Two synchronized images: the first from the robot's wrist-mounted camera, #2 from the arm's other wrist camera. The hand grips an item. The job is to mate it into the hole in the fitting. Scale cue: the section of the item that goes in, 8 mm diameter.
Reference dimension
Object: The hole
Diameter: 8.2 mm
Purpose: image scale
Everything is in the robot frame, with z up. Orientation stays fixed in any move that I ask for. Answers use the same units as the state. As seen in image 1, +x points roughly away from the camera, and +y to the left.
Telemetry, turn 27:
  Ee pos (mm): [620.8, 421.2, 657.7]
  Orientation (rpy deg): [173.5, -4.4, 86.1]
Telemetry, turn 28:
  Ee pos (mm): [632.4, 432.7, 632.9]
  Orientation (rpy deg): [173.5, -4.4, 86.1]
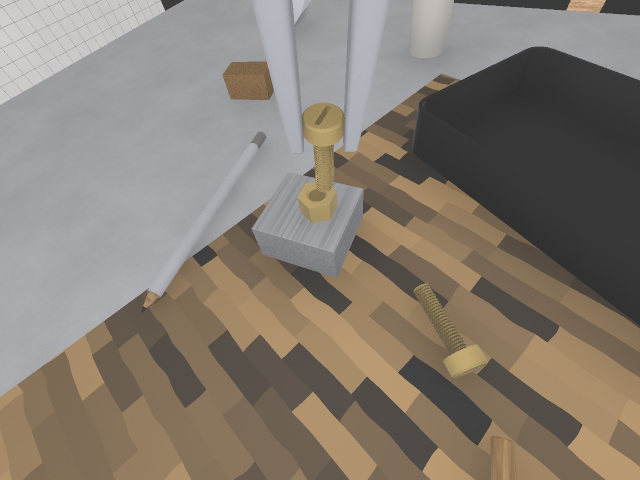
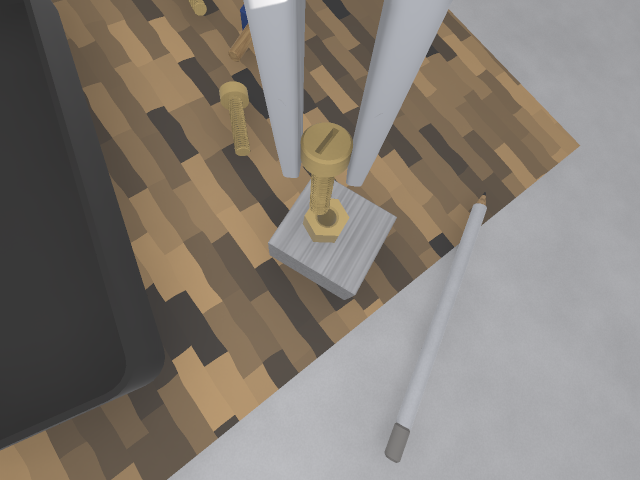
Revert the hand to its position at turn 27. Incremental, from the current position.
[-11.6, -11.5, 24.8]
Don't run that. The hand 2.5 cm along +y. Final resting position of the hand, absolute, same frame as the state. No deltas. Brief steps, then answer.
Now at [632.4, 432.7, 632.9]
Move by [0.0, 25.0, 0.0]
x: 632.4 + 0.0 = 632.4
y: 432.7 + 25.0 = 457.7
z: 632.9 + 0.0 = 632.9
Answer: [632.4, 457.7, 632.9]
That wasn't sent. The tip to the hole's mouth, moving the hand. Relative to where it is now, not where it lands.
[1.5, 4.1, -6.0]
